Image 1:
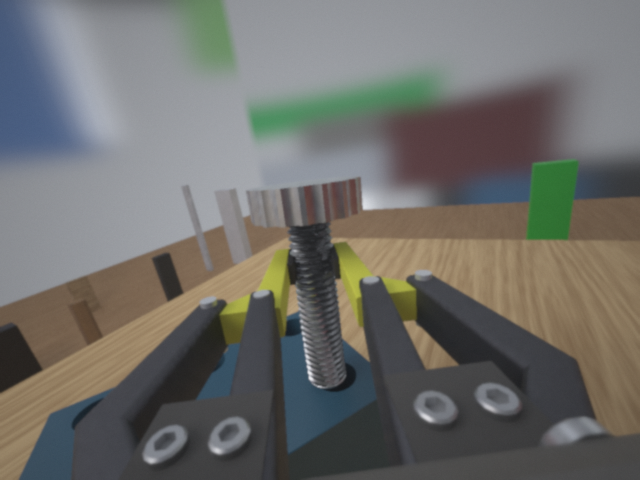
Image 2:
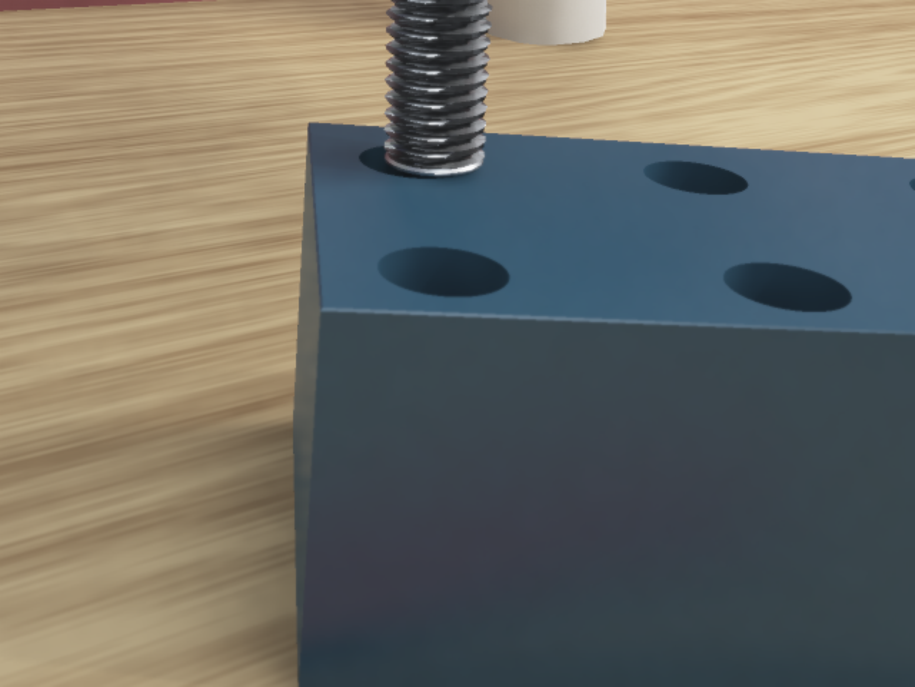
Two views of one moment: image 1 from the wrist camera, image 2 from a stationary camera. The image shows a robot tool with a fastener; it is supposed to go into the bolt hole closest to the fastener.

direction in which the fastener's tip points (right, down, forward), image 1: [0.11, 0.95, 0.29]
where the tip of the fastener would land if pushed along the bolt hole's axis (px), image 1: (327, 376)
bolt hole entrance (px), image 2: (413, 161)
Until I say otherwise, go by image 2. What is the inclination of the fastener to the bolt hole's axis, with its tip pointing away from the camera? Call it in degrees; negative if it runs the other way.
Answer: +1
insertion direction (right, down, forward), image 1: [0.16, 0.93, 0.32]
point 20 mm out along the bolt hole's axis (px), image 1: (330, 343)
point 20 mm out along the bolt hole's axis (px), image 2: (421, 60)
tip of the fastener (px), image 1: (327, 375)
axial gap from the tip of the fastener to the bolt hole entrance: 0.7 mm
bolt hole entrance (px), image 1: (336, 375)
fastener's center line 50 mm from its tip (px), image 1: (316, 287)
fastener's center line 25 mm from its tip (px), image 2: (438, 34)
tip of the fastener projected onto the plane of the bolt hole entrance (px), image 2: (433, 165)
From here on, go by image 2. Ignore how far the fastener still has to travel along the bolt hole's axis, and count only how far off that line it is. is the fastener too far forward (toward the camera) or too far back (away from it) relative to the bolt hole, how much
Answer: too far forward, 1.7 mm
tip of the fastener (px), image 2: (434, 162)
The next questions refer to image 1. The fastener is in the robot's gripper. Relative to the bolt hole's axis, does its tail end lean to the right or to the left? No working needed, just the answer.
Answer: right
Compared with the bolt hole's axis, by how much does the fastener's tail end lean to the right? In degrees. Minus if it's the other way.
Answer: +3
